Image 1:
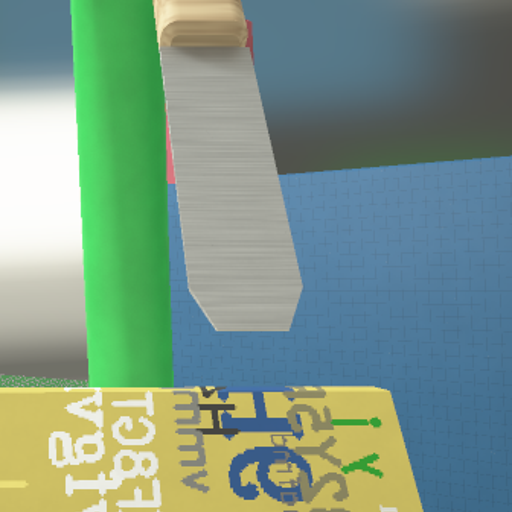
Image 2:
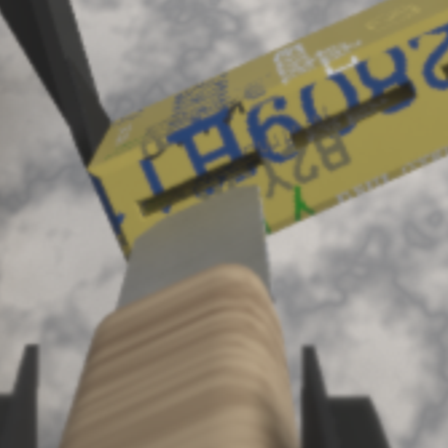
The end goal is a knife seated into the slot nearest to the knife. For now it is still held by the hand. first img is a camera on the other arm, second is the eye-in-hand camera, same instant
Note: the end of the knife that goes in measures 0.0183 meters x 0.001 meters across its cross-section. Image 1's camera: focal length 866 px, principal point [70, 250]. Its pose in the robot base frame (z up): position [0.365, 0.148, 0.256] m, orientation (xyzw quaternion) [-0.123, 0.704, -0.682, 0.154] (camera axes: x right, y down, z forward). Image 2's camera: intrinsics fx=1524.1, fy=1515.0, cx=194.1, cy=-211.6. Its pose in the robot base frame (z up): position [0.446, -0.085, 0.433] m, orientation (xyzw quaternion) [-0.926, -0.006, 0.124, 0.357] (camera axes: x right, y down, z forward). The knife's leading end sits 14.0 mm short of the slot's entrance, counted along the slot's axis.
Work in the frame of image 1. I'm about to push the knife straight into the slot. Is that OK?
Yes. It's lined up and straight, so slide it straight in.

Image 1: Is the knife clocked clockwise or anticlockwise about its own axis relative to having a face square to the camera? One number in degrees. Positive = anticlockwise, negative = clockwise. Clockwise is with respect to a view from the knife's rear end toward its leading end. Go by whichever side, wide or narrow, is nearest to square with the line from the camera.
16
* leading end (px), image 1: [253, 330]
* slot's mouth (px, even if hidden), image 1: [265, 410]
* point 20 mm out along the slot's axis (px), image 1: [246, 297]
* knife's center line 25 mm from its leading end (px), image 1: [231, 209]
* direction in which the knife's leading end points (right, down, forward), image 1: [0.02, 0.79, -0.62]
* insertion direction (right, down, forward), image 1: [0.02, 0.79, -0.62]
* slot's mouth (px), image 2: [200, 184]
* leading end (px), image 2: [198, 204]
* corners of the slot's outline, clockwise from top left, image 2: [137, 203], [256, 149], [263, 165], [143, 218]
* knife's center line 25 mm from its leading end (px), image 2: [195, 241]
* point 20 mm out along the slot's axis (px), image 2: [198, 209]
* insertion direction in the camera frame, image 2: [0.02, 0.09, 1.00]
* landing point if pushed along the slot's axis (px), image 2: [199, 187]
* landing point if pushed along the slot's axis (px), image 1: [267, 411]
